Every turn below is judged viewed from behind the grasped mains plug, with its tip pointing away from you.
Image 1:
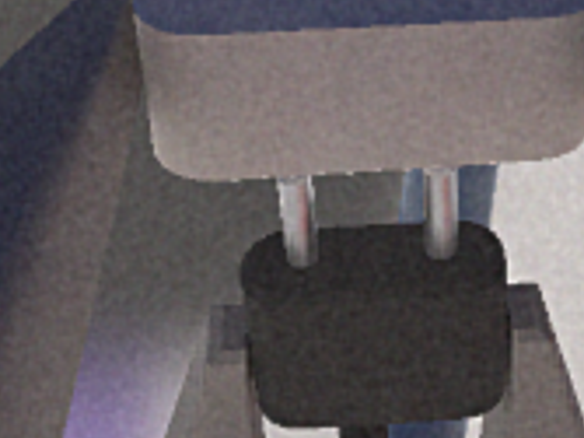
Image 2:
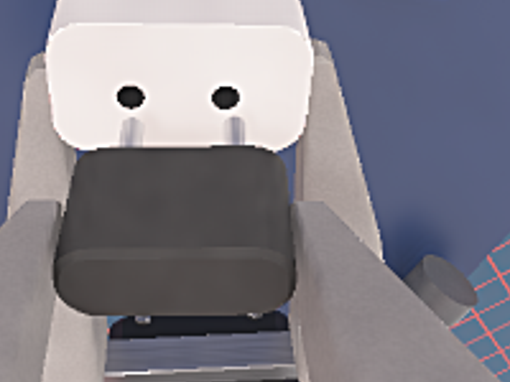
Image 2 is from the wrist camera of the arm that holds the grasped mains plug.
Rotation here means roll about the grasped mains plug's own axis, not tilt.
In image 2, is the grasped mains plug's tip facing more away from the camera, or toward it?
away

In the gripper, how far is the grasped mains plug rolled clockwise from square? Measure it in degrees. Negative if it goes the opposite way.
-3
